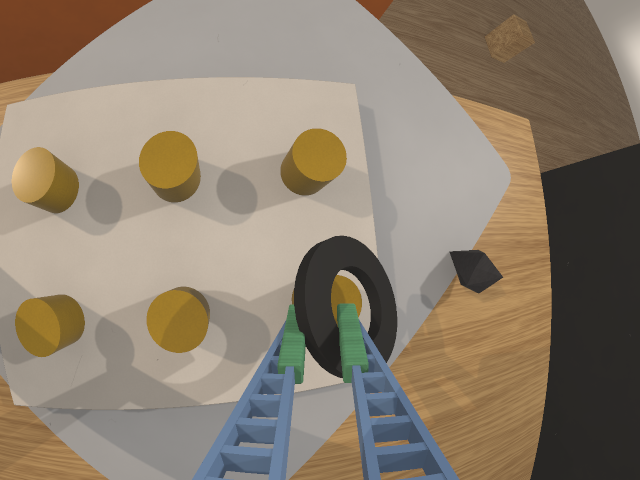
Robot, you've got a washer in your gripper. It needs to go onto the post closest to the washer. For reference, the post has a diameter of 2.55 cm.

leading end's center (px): (347, 307)
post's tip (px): (335, 304)
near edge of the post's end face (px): (307, 296)
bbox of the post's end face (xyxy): [306, 274, 362, 333]
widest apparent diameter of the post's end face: 59 px
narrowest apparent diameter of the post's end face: 55 px
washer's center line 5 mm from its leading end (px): (358, 305)
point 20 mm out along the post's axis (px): (353, 309)
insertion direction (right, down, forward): [-0.30, 0.09, 0.95]
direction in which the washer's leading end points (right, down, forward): [-0.71, 0.30, 0.64]
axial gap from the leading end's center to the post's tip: 24 mm
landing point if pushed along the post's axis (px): (325, 301)
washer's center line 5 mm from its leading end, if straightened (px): (352, 309)
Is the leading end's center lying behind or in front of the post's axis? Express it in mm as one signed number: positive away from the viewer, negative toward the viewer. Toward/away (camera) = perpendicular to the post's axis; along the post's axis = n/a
-4
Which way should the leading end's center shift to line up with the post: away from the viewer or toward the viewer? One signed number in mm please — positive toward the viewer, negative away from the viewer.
-4
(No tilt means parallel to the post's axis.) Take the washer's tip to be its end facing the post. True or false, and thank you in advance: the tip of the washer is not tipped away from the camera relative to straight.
True
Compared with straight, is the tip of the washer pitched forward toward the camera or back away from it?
The tip is pitched forward toward the camera.
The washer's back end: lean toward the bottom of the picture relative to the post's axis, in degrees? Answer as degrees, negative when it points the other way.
-21
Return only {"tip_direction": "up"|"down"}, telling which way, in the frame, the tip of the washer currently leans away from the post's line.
{"tip_direction": "down"}
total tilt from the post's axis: 32 deg
